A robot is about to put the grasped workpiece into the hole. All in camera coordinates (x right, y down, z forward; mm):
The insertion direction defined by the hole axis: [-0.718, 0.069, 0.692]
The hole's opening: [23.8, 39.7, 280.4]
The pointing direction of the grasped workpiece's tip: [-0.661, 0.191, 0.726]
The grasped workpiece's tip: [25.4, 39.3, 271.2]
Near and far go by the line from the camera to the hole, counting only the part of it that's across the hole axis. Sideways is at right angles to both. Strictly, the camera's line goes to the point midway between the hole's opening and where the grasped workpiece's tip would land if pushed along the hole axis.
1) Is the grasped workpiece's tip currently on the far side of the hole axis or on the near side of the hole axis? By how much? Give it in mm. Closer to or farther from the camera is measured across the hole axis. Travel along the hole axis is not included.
5.5 mm to the near side

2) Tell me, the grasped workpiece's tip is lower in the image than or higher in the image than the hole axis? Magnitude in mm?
0.8 mm lower

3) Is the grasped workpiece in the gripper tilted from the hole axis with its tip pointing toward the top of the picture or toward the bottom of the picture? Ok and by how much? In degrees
7° down
